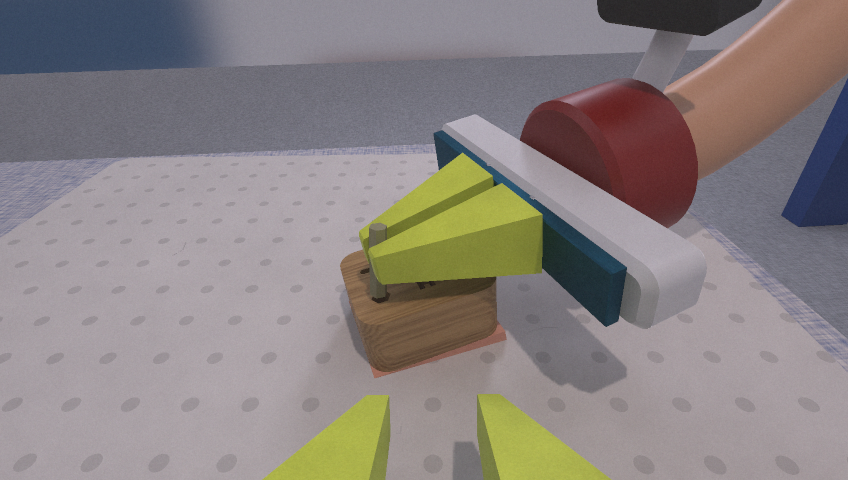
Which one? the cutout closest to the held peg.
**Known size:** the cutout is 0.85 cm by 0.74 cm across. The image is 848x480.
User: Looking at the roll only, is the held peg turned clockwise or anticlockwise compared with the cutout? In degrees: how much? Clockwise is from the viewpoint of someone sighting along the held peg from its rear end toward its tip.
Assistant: 3° anticlockwise
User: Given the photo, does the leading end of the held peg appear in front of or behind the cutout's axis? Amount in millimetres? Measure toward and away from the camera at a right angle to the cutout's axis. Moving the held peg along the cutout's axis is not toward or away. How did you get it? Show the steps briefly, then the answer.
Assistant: Tip at (378, 293), cutout at (380, 296)
Gap along the axis ≈ 2.6 mm
Pushed straight in, it lands at (379, 298)
Its miss has a component of 1.0 px toward the viewer
Scale that way ≈ 1.55 px/mm
Offset = 1.0 / 1.55 = 0.6 mm
Final answer: 0.6 mm in front
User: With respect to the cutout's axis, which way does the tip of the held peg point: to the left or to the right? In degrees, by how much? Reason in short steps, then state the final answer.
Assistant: Tip at (378, 293)
30 mm back along its center line: (377, 229)
If it were straight, that would be at (365, 234)
The difference has a component of 13.5 px to the right
At about 2.61 px/mm, that's 13.5 / 2.61 = 5.2 mm
Its rear end leans asin(5.2 / 30) = 10° that way, so its tip points to the left
Final answer: 10° left
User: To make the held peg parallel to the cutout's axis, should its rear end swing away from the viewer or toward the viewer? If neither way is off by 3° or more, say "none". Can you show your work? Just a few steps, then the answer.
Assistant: If it were straight, the held peg would be seen about 50° from end-on
It's seen about 55° from end-on
Its rear end leans 55 - 50 = 5° away from the viewer, so its tip points toward the viewer
Final answer: Toward
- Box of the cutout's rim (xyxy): [371, 290, 390, 303]
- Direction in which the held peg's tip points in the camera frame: [-0.04, 0.88, 0.47]
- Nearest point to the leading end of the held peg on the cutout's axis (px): (379, 292)
